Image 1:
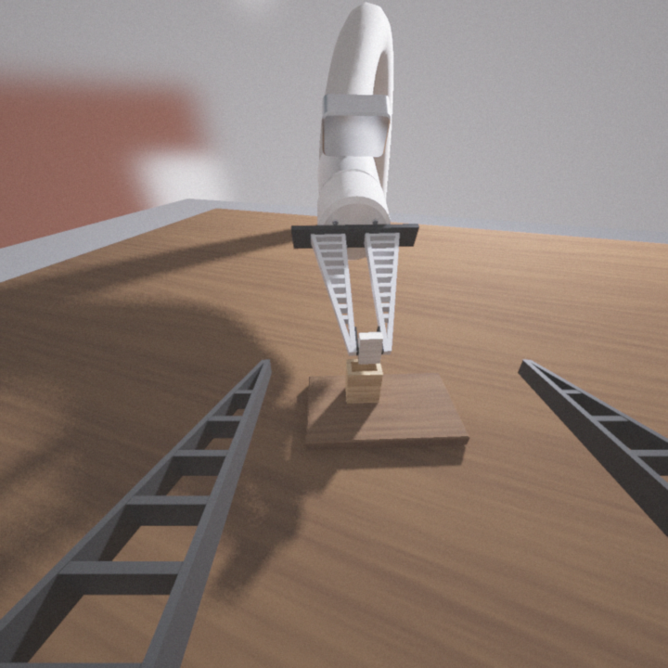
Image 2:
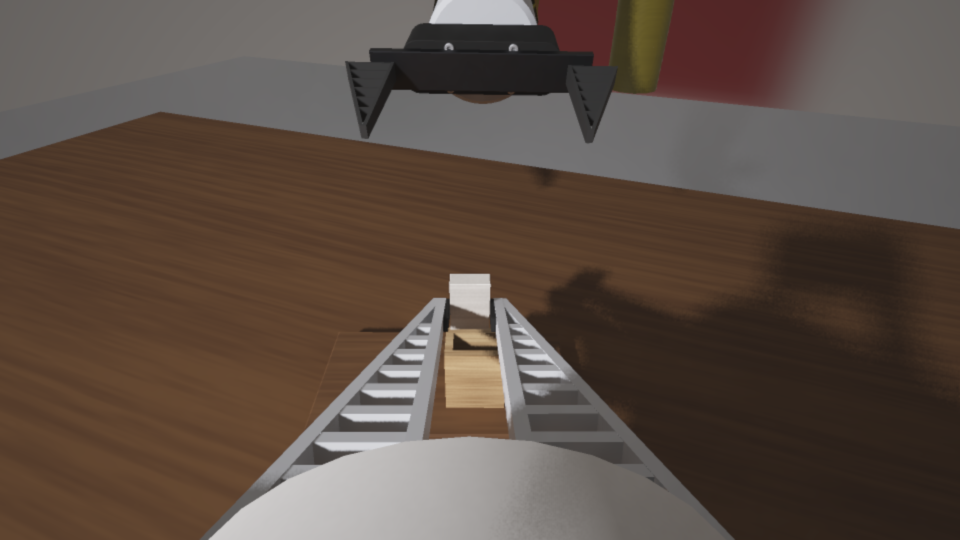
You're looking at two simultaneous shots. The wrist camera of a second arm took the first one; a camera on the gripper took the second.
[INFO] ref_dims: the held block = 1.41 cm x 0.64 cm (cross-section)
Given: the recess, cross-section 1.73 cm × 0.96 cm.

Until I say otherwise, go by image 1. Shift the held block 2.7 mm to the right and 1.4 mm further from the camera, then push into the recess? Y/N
No. That move goes the wrong way. Move the held block 2.7 mm to the left and 1.4 mm further from the camera. Then push it straight in.
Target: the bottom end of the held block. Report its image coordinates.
[368, 360]
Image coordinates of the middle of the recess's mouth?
[364, 366]
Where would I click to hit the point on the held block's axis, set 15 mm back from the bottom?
[370, 343]
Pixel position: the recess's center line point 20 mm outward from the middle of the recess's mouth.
[365, 343]
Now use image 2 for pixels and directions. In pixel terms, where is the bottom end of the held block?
[469, 324]
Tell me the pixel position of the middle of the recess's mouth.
[475, 341]
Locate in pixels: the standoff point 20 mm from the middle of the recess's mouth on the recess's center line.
[476, 299]
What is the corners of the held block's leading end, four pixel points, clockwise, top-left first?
[451, 318], [488, 318], [488, 329], [450, 329]
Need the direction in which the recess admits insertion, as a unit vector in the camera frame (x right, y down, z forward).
[-0.02, 0.83, 0.56]
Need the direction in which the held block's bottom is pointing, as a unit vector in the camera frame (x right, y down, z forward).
[-0.02, 0.83, 0.56]
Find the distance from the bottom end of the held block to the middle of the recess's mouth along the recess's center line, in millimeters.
7.0
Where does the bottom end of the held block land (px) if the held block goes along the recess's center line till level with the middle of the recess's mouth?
[469, 338]
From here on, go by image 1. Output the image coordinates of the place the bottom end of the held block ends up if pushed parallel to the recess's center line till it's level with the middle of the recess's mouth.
[367, 368]
